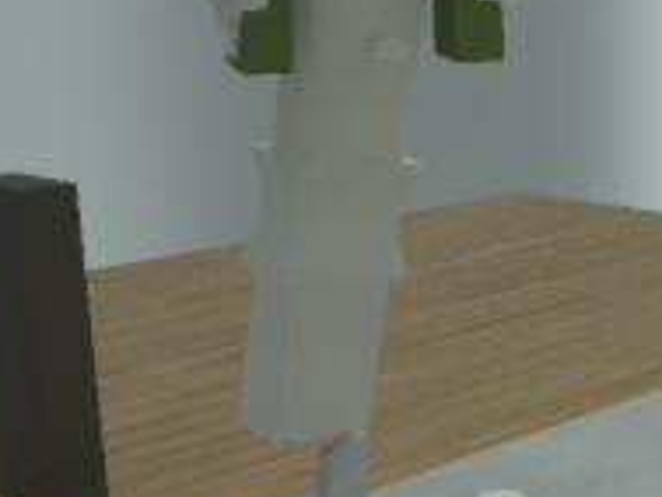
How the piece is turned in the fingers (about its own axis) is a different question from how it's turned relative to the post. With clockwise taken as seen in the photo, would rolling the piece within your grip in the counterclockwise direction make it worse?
Yes

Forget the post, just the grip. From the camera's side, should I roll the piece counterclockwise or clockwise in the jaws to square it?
clockwise

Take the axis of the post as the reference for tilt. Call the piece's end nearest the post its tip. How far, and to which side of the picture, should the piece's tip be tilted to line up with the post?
6° to the right

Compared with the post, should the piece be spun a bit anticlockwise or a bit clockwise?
anticlockwise

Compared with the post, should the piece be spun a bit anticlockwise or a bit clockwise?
anticlockwise

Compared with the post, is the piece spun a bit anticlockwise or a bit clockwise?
clockwise

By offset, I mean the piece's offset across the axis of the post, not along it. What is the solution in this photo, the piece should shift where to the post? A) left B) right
B

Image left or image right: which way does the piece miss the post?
Image left

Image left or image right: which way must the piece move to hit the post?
Image right
